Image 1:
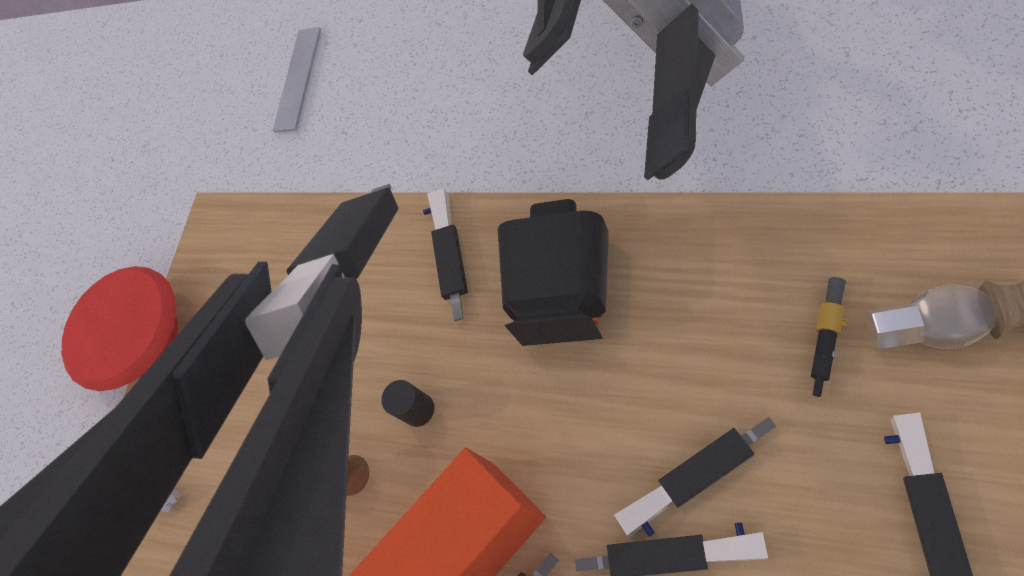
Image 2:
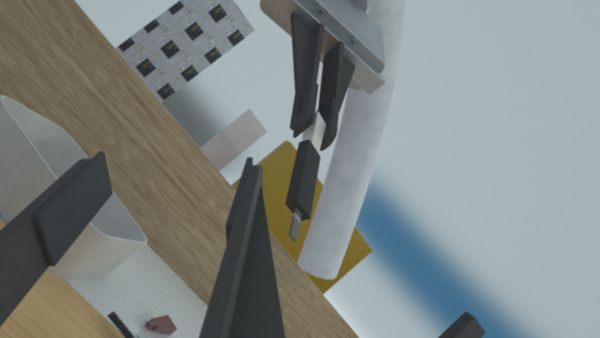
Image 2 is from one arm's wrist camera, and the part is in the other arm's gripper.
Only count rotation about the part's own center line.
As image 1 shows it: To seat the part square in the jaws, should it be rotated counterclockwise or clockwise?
Clockwise
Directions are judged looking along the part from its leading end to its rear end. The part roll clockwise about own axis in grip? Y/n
Yes
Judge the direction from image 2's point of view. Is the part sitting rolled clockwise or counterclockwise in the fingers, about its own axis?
Clockwise
